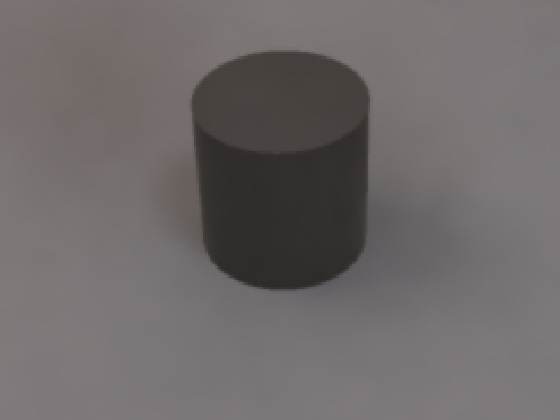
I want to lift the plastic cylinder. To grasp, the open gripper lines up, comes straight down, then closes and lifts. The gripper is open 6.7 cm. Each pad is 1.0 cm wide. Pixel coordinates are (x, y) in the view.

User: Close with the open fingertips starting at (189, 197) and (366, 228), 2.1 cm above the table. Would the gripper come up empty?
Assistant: No.
